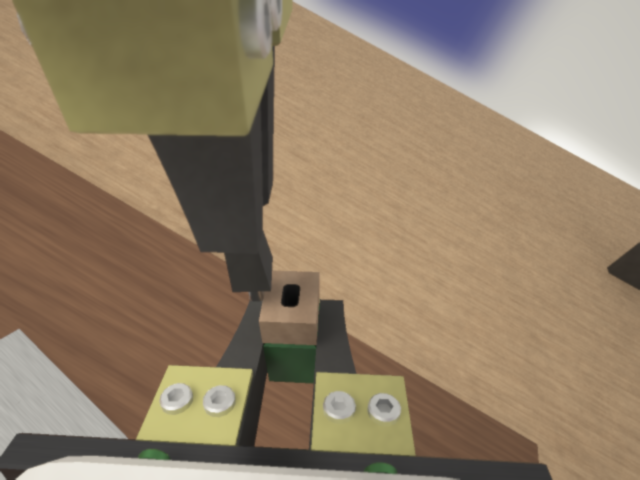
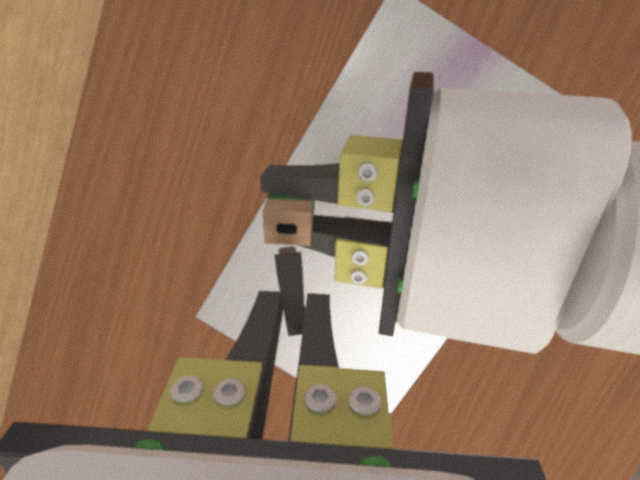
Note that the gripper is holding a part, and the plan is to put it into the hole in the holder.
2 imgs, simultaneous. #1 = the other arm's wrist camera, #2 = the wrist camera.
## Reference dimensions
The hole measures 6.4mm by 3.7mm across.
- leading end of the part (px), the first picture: [257, 291]
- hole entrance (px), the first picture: [290, 295]
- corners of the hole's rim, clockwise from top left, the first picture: [283, 284], [300, 284], [298, 307], [280, 306]
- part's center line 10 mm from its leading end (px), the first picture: [250, 265]
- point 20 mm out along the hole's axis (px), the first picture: [285, 226]
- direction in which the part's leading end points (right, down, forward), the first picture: [0.04, 0.61, 0.79]
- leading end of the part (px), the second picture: [287, 250]
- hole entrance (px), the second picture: [286, 228]
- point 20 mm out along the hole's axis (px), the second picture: [277, 268]
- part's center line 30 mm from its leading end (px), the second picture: [295, 318]
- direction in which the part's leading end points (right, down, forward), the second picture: [-0.11, -0.55, 0.83]
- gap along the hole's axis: 1.2 mm
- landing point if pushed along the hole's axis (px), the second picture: [287, 247]
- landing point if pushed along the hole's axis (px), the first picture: [258, 294]
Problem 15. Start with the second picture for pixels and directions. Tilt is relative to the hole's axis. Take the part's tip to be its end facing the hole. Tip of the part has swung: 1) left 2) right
1
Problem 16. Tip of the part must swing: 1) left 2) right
2
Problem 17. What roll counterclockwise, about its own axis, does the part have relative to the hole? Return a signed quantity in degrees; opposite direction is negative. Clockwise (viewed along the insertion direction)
4
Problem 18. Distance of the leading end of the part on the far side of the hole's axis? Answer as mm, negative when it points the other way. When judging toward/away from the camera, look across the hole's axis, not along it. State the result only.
6.9
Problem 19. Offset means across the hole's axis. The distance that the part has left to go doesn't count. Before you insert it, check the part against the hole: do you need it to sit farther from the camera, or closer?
Closer
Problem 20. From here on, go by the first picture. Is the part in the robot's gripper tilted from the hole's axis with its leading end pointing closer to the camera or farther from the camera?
farther
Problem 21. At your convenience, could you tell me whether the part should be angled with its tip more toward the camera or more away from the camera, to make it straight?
Toward
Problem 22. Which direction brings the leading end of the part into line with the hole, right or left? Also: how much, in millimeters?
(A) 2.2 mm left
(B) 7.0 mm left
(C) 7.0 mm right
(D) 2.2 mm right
C
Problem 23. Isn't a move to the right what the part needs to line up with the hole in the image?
Yes
